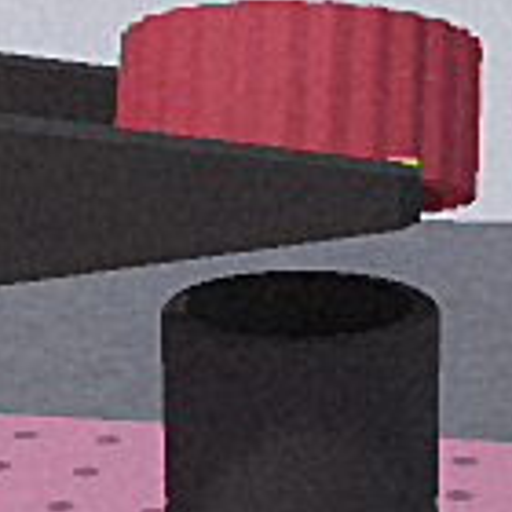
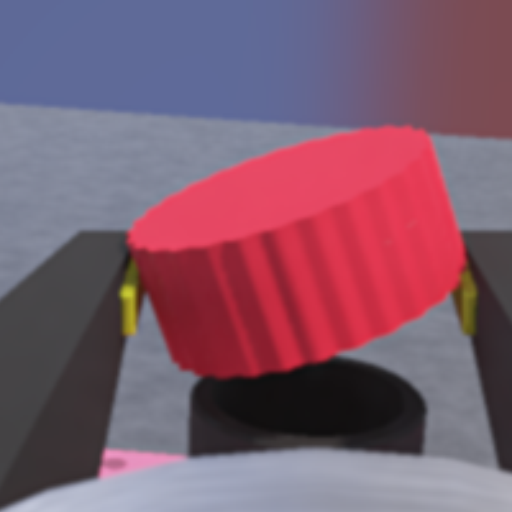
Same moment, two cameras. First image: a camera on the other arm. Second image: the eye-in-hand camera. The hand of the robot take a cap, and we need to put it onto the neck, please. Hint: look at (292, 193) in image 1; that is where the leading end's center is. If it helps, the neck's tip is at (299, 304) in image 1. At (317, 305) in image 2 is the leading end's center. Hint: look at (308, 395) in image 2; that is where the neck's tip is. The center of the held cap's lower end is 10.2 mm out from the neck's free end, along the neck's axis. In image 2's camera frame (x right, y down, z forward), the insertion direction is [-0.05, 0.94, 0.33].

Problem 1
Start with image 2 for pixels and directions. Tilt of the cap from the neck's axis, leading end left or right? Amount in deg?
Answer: 21° right
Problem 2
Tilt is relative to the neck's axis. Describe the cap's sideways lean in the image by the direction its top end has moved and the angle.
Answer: Left, 21°
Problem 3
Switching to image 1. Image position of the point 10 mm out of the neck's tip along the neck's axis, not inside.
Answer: (298, 194)
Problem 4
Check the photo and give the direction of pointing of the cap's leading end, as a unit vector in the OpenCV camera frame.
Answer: [-0.06, 0.99, -0.10]
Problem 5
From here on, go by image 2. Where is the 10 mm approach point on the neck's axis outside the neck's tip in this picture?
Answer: (314, 305)
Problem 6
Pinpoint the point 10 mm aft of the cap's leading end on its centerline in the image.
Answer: (287, 215)
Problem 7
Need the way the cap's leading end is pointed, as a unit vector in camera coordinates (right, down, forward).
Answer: [0.31, 0.91, 0.28]
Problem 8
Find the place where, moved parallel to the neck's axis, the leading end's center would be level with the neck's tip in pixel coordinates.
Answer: (312, 397)
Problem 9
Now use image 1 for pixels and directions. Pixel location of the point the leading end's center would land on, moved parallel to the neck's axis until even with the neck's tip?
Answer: (293, 305)
